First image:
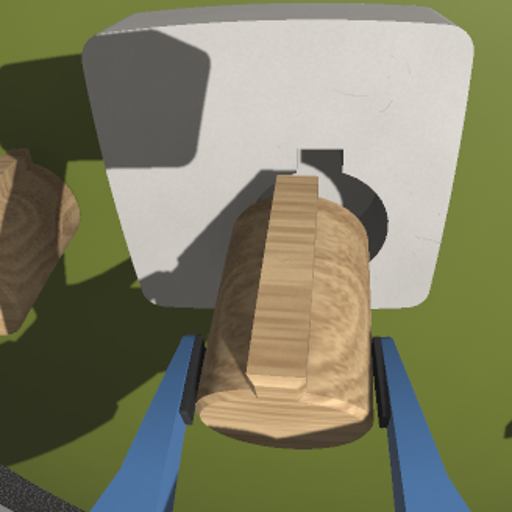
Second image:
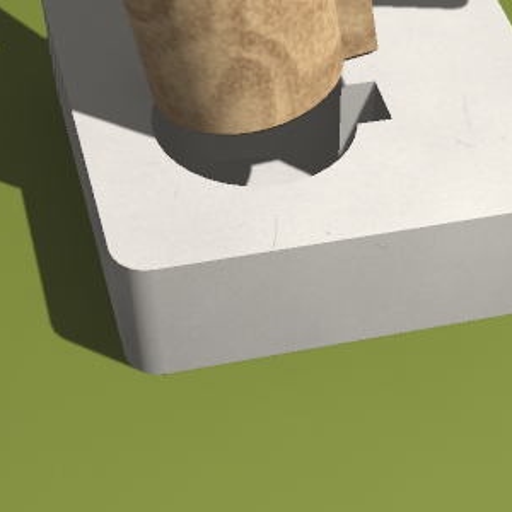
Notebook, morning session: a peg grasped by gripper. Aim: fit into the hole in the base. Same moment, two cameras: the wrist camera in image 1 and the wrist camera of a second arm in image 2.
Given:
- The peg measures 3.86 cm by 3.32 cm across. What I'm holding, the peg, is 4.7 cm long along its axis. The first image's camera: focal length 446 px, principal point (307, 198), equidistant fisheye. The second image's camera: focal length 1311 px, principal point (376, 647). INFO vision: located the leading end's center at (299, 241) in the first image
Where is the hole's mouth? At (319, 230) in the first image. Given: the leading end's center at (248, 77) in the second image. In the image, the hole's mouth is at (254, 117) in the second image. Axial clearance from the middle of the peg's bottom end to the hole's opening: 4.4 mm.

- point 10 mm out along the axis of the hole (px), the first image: (320, 256)
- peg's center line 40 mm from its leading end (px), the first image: (285, 396)
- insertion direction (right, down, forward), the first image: [0.00, -0.55, 0.83]
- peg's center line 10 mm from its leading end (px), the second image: (235, 22)
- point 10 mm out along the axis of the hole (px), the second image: (253, 64)
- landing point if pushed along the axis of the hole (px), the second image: (249, 100)
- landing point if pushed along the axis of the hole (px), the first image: (300, 229)
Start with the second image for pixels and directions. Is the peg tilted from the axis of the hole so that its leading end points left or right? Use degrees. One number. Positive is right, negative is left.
10
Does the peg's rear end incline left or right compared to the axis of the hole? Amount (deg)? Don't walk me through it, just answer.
left, 10°
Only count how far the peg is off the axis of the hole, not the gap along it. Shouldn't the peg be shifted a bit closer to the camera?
Yes
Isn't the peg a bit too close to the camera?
No
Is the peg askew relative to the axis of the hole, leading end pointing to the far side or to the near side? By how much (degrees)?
near side, 1°
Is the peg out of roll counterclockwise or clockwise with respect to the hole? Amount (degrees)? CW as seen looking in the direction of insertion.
0°
